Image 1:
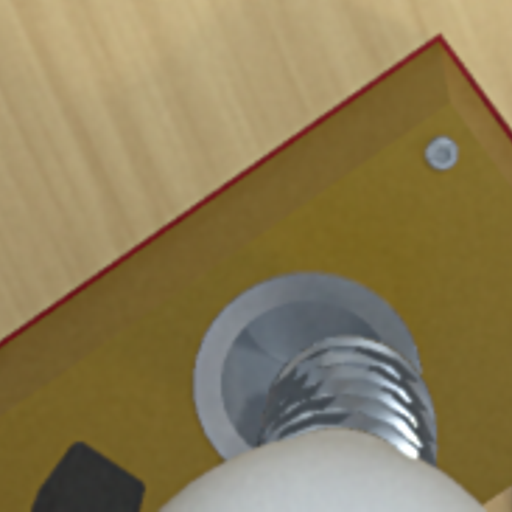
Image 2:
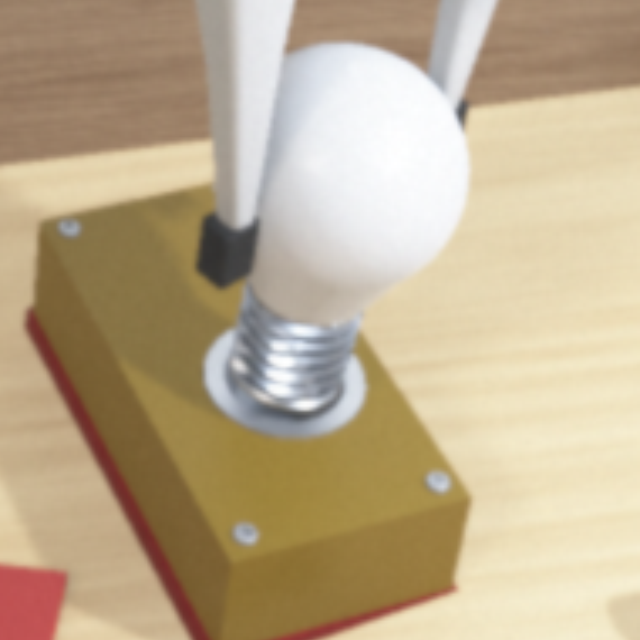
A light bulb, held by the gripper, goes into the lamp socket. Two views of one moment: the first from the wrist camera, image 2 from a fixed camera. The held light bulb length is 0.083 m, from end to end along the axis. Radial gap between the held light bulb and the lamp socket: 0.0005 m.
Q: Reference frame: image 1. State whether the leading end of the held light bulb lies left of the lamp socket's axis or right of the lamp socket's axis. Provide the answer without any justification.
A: Right
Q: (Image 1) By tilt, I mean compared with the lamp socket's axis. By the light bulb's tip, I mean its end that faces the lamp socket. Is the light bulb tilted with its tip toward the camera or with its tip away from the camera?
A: It's tilted 5° with its tip away from the camera.
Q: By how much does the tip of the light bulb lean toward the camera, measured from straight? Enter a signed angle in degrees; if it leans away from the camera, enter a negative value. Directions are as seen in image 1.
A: -5°
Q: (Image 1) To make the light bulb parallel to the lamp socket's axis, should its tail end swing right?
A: Yes
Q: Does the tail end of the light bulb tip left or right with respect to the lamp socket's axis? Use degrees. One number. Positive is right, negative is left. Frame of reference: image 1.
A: -3
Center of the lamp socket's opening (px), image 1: (307, 384)
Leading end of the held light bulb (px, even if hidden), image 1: (350, 418)
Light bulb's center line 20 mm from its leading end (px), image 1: (342, 502)
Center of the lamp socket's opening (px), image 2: (284, 377)
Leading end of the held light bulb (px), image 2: (284, 370)
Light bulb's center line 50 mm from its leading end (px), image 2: (332, 196)
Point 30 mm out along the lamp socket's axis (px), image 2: (299, 277)
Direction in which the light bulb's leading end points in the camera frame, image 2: [-0.14, 0.81, 0.57]
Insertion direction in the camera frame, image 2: [-0.04, 0.81, 0.59]
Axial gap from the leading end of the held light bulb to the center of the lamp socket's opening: 9 mm
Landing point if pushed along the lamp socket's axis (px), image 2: (280, 398)
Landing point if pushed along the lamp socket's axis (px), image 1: (351, 382)
